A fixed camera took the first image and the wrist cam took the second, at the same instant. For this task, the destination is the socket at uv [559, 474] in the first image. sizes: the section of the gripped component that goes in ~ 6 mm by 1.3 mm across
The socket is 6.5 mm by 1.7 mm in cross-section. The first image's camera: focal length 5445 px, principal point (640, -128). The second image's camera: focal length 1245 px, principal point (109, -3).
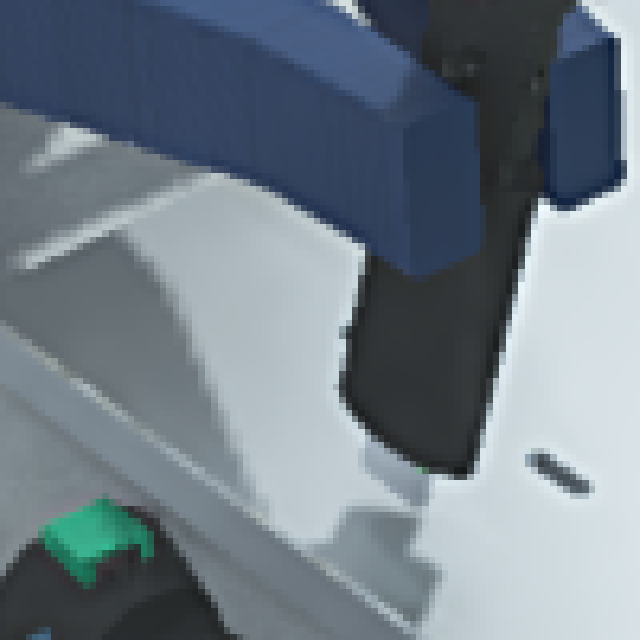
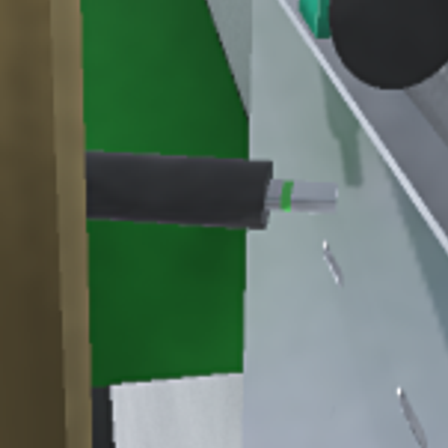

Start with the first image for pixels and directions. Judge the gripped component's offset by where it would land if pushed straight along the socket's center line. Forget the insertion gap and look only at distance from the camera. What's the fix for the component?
Move it away from the camera.
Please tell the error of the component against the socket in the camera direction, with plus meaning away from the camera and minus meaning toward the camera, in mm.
-1.8 mm
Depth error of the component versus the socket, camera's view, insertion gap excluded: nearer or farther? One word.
nearer
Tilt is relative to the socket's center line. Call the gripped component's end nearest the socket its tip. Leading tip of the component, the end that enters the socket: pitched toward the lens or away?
Away
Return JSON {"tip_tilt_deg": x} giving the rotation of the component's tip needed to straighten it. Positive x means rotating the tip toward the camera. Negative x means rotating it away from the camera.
{"tip_tilt_deg": 14.2}
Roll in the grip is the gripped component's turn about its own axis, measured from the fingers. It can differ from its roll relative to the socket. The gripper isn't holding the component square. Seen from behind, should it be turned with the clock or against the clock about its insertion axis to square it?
It should be turned with the clock.
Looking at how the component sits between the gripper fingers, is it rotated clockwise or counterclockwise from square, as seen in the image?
Counterclockwise
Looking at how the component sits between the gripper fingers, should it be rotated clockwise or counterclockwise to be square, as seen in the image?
Clockwise
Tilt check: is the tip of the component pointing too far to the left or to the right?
left
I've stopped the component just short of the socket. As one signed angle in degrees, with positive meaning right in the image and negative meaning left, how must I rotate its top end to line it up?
-11.8°
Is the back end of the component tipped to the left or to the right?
right
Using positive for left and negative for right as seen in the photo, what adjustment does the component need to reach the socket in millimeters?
-11.6 mm
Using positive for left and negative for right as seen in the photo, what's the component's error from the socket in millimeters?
+11.6 mm
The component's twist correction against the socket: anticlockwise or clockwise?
The twist correction is clockwise.
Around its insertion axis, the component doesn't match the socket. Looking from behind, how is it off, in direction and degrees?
Counter-clockwise by 12.5°
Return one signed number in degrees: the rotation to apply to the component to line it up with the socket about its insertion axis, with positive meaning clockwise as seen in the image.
12.5
